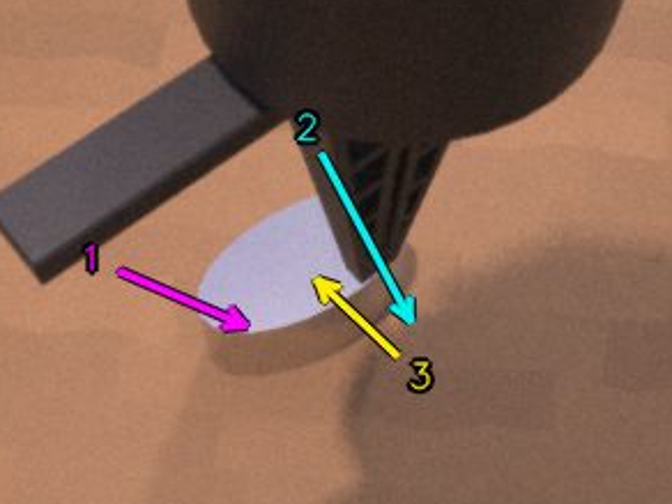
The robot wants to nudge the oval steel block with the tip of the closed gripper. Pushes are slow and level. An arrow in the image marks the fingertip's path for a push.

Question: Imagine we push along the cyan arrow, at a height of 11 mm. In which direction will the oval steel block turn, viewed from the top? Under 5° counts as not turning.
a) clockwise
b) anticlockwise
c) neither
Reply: a
